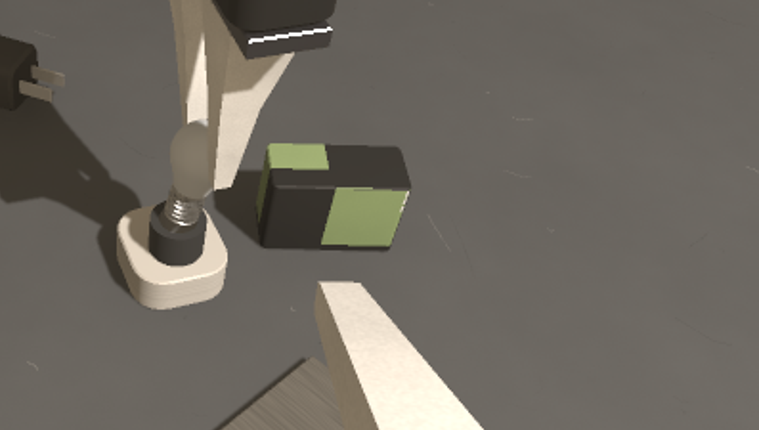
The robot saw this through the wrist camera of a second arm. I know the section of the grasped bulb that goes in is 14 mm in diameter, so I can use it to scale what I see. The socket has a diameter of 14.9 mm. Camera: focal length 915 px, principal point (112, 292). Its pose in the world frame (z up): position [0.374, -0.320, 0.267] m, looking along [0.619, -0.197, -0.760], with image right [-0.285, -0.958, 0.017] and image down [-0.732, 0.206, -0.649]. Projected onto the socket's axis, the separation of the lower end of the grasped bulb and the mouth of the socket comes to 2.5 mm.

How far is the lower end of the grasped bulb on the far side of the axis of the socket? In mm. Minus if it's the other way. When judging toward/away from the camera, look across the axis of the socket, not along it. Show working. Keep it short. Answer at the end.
Lower end at (180, 213), socket at (178, 219)
Gap along the axis ≈ 2.5 mm
Pushed straight in, it lands at (180, 218)
Its miss has a component of 0.7 px to the far side
Scale that way ≈ 1.86 px/mm
Offset = 0.7 / 1.86 = 0.4 mm
So: 0.4
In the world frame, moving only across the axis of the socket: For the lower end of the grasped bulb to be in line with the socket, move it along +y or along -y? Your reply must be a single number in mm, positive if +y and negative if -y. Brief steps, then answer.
Move right ≈ -0.7 mm, along [-0.40, -0.92, 0.00]
Move to the far side ≈ -0.4 mm, along [0.92, -0.40, 0.00]
y: -0.7 × -0.92 + -0.4 × -0.4 = 0.8 mm
So: 0.8
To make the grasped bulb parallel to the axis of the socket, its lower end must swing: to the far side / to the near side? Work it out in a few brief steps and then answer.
If it were straight, the grasped bulb would be seen about 46° from end-on
It's seen about 51° from end-on
Its tail end leans 51 - 46 = 5° to the far side, so its lower end points to the near side
So: far side
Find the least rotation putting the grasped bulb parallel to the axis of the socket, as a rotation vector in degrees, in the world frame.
[-12, 0, 0]
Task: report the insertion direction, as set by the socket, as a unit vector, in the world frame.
[0.00, 0.00, -1.00]
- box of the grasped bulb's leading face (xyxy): [163, 202, 197, 226]
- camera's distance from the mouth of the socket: 34.9 cm
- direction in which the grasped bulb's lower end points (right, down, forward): [-0.22, 0.67, 0.71]
